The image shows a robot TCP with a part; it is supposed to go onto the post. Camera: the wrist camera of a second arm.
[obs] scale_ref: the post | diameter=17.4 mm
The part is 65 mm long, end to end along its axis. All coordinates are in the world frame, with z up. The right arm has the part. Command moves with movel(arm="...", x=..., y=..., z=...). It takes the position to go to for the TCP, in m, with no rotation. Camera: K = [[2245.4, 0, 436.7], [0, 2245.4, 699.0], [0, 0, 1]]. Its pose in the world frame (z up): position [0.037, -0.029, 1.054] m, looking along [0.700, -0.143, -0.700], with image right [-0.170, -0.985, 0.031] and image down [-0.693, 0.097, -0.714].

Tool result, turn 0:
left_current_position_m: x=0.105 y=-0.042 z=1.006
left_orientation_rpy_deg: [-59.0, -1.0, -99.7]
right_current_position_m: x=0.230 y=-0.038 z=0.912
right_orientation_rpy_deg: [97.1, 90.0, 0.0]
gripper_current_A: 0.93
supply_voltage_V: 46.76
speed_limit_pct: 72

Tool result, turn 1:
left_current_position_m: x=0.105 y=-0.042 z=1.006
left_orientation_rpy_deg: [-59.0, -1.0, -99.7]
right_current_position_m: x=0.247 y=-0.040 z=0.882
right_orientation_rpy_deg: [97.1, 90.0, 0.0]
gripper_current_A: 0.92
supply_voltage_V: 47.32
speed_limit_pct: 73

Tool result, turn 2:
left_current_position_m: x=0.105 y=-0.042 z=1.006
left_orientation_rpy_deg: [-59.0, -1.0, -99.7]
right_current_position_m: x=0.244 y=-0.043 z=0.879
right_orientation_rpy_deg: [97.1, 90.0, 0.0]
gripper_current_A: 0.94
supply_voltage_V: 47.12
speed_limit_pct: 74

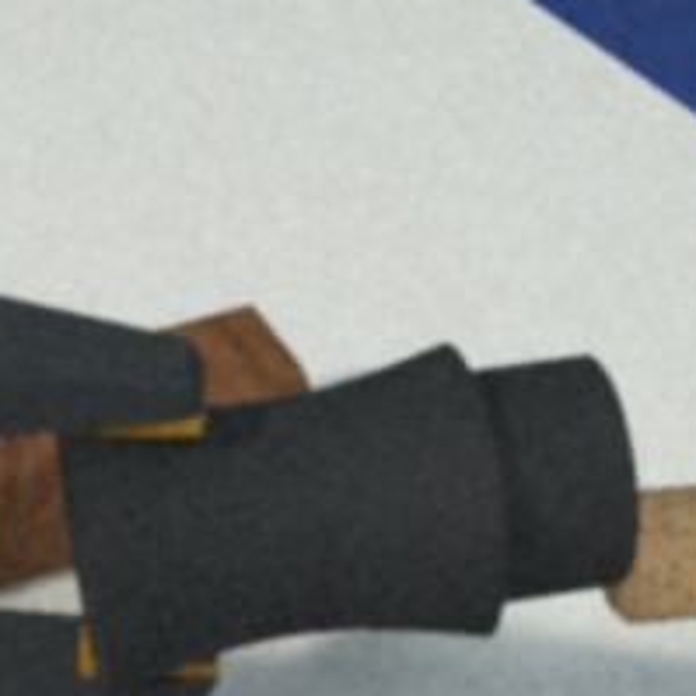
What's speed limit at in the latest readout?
74%
